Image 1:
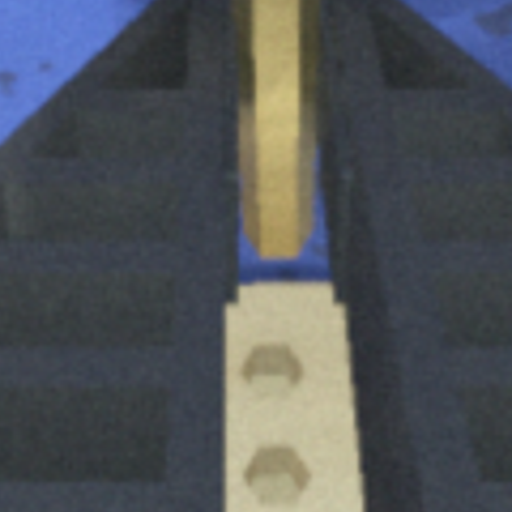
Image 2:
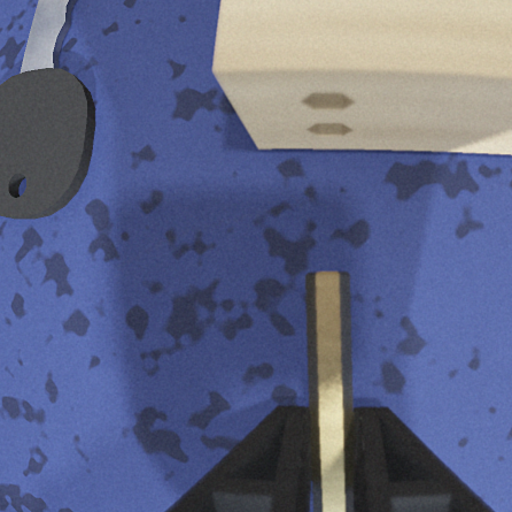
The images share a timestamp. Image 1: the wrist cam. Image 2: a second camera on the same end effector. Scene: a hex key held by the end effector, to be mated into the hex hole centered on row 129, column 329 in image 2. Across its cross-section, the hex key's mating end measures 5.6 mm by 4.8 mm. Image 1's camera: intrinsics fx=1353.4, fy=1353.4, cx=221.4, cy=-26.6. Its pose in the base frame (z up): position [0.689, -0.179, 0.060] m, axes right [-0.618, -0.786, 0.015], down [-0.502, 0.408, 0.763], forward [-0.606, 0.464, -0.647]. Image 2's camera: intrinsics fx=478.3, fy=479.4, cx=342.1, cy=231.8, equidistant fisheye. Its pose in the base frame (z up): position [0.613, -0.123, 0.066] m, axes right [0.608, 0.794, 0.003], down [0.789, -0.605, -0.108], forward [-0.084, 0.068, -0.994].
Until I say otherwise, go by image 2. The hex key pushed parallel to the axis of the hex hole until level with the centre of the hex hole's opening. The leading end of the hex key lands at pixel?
(329, 139)
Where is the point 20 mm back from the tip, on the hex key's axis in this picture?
(331, 428)
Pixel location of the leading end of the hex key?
(327, 272)
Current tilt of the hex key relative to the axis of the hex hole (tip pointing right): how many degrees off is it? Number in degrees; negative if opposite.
-2
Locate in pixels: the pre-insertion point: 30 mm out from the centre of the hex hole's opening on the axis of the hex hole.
(326, 382)
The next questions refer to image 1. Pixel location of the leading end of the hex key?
(277, 233)
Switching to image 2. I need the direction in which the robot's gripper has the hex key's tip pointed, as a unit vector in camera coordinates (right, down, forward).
[-0.02, -0.99, 0.11]
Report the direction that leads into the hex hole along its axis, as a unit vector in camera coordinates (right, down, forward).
[0.01, -0.99, 0.11]
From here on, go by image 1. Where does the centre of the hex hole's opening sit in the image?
(272, 370)
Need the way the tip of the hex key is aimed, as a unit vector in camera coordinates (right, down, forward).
[0.04, 0.64, 0.76]
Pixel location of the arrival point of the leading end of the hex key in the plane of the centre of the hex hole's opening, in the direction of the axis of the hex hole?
(271, 328)
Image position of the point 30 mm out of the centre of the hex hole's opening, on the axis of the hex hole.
(284, 191)
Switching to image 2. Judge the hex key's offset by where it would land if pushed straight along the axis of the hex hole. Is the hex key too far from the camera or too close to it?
Too far from the camera, by 4.0 mm.
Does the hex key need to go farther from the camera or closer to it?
Closer to the camera, by 4.0 mm.
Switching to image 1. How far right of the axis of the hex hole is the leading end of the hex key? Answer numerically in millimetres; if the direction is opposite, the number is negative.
-0.3
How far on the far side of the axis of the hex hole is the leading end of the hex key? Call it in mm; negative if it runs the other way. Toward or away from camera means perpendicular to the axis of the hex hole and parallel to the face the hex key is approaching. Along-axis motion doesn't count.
4.0
